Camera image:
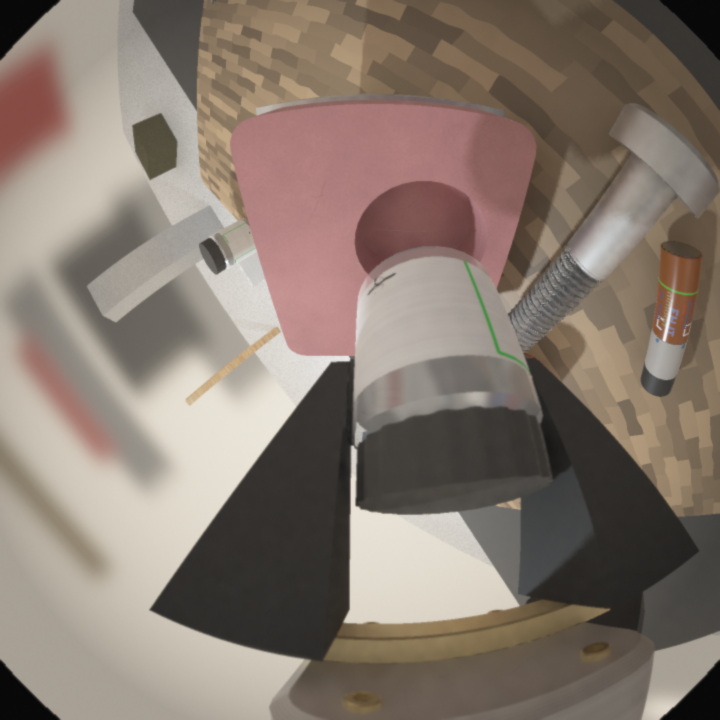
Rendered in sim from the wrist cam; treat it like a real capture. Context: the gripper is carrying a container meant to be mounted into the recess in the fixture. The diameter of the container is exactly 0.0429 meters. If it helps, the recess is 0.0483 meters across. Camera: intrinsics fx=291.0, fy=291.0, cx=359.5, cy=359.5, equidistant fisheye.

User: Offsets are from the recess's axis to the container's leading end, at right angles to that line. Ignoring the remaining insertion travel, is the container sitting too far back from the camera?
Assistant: Yes.

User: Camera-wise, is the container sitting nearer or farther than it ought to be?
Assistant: farther

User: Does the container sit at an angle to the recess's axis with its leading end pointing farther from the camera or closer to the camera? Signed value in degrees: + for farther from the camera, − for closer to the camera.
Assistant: 0

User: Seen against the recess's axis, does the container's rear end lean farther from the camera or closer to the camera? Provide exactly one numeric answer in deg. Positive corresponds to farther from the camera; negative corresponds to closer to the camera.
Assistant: 0

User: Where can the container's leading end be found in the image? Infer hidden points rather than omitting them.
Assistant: [426, 301]

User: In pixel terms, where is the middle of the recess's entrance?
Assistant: [422, 244]

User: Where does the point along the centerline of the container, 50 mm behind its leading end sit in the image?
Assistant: [451, 462]

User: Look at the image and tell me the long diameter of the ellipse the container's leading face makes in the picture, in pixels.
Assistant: 123 px

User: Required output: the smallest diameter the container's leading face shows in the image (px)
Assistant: 92 px

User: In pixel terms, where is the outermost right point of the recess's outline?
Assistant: [487, 231]

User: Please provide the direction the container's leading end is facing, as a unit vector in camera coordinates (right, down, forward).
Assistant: [0.02, -0.80, 0.60]

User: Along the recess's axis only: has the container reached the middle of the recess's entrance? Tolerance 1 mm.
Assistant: No

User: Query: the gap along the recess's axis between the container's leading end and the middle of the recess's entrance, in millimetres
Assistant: 23 mm

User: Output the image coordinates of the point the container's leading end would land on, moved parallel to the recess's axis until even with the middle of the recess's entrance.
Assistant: [417, 260]

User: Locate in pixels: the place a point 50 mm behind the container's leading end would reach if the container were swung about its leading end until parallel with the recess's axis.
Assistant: [450, 462]

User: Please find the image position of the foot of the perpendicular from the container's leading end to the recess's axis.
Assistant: [433, 284]

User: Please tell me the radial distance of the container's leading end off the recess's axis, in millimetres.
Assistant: 7 mm
